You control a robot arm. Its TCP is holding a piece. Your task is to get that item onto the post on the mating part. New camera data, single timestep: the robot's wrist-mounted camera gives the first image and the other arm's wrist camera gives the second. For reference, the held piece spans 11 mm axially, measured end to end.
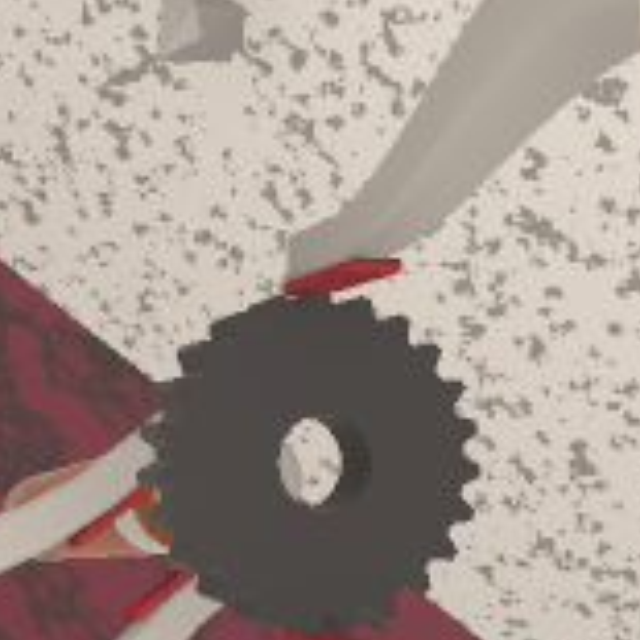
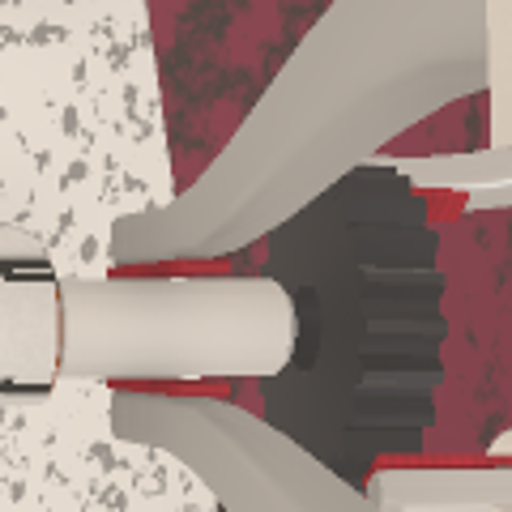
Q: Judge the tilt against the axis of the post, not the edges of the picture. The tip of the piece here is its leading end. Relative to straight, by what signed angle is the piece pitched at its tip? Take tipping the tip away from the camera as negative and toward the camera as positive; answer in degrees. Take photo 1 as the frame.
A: -4°
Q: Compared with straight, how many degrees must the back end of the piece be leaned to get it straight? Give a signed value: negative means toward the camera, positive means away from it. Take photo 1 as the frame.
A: +4°
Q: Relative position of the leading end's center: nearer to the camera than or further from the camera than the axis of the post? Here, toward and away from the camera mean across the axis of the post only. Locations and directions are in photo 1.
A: further
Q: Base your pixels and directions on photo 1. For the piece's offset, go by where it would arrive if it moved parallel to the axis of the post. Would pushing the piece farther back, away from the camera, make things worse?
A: Yes
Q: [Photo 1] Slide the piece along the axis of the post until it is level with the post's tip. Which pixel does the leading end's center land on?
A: [282, 465]
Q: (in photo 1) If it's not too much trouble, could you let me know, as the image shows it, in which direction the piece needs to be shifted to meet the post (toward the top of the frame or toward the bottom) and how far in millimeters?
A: Toward the bottom of the frame, 1.4 mm
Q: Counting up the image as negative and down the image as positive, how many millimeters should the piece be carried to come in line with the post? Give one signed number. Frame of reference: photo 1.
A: +1.4 mm
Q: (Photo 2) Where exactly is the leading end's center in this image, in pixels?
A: [305, 328]
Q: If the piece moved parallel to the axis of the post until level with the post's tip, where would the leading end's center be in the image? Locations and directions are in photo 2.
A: [271, 328]
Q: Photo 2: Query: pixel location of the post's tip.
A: [280, 327]
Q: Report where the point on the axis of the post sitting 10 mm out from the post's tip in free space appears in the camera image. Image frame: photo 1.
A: [295, 473]
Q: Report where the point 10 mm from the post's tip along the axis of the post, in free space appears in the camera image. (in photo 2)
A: [350, 327]
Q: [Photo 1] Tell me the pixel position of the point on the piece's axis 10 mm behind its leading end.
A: [324, 462]
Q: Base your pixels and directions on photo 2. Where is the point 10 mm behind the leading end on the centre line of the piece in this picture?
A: [375, 329]
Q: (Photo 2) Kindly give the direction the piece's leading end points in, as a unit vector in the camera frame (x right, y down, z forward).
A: [-0.98, -0.02, -0.17]
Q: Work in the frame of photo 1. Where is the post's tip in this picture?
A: [266, 479]
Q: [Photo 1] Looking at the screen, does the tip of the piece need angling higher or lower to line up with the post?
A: Lower
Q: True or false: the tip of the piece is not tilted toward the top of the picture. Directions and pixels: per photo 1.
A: False
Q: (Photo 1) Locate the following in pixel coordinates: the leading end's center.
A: [297, 462]
